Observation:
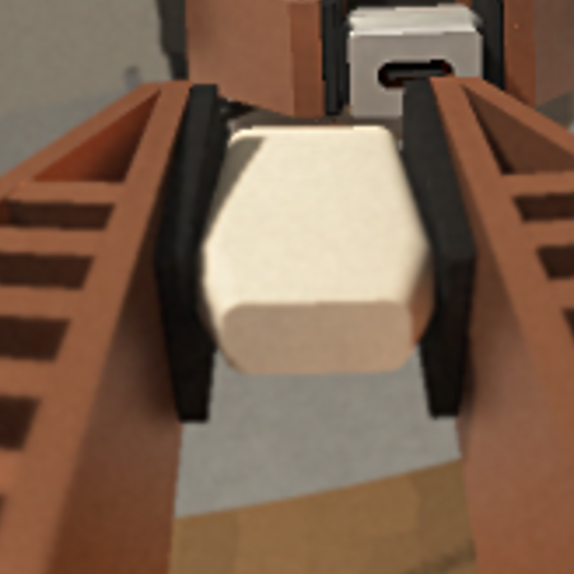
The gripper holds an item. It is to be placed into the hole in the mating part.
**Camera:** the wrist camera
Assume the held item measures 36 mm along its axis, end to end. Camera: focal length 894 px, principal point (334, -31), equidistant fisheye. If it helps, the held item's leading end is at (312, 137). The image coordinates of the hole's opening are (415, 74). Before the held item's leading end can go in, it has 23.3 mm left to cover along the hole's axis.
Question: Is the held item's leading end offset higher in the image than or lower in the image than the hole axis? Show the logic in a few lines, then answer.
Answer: Leading end at (312, 137), hole at (415, 74)
Gap along the axis ≈ 23.3 mm
Pushed straight in, it lands at (327, 95)
Its miss has a component of 21.0 px down in the image
Scale that way ≈ 8.38 px/mm
Offset = 21.0 / 8.38 = 2.5 mm
Answer: Lower

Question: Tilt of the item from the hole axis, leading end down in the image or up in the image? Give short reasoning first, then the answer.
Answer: Leading end at (312, 137)
30 mm back along its center line: (315, 285)
If it were straight, that would be at (272, 242)
The difference has a component of 42.6 px down in the image
At about 15.34 px/mm, that's 42.6 / 15.34 = 2.8 mm
Its rear end leans asin(2.8 / 30) = 5° that way, so its leading end points up in the image
Answer: Up

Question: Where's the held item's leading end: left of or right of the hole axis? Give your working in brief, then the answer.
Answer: Leading end at (312, 137), hole at (415, 74)
Gap along the axis ≈ 23.3 mm
Pushed straight in, it lands at (327, 95)
Its miss has a component of 88.2 px left
Scale that way ≈ 8.5 px/mm
Offset = 88.2 / 8.5 = 10.4 mm
Answer: Left
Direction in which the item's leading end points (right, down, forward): [-0.03, -0.12, 0.99]
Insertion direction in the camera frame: [0.05, -0.03, 1.00]
